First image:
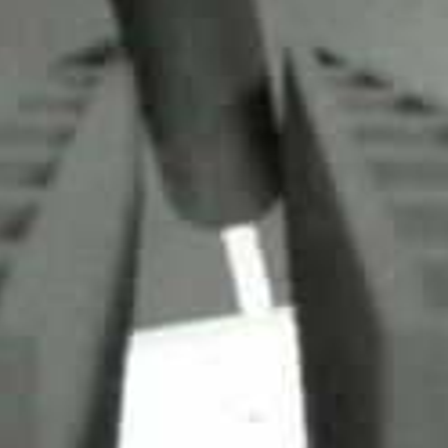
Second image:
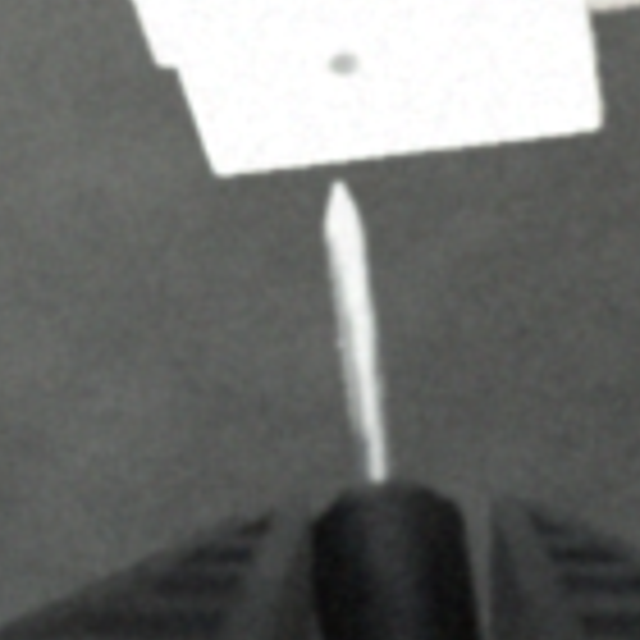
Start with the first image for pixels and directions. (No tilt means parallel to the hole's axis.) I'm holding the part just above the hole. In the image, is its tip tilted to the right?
Yes
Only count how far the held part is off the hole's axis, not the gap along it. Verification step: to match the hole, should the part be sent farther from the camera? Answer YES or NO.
NO
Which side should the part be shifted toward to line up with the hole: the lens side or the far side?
the lens side
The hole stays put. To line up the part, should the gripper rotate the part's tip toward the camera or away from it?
Rotate the tip 9° away from the camera.
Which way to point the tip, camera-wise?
Away from the camera.
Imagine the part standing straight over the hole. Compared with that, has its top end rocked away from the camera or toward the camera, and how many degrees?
Away from the camera, 9 degrees.
